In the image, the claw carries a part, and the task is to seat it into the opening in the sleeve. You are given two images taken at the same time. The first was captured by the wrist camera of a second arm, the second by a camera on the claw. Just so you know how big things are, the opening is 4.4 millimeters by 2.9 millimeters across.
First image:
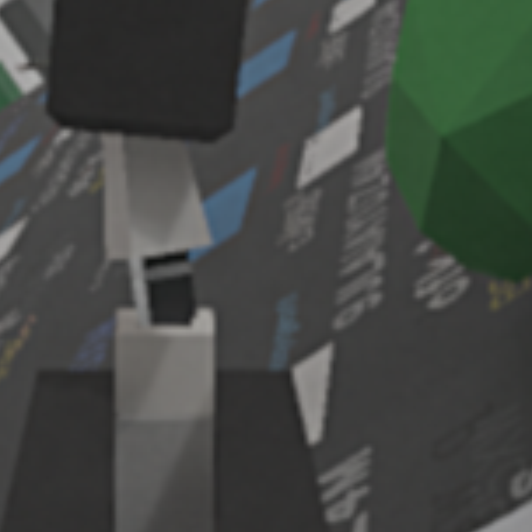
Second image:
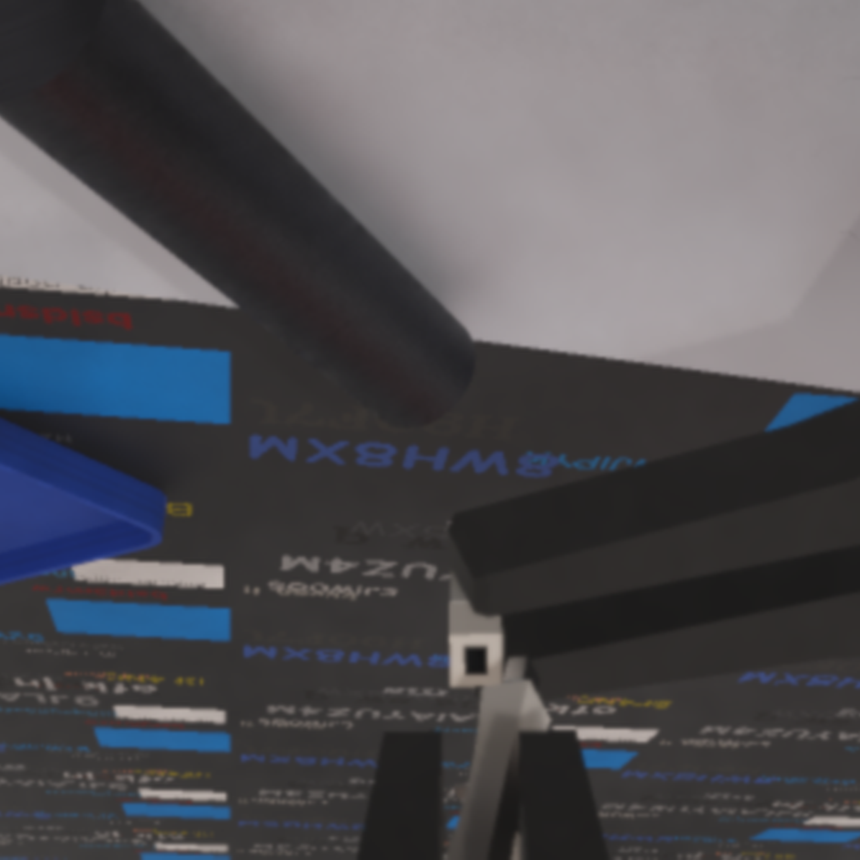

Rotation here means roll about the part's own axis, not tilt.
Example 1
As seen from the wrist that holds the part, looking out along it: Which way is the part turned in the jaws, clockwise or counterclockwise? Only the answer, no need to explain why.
counterclockwise
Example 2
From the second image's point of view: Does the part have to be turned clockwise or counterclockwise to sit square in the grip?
clockwise
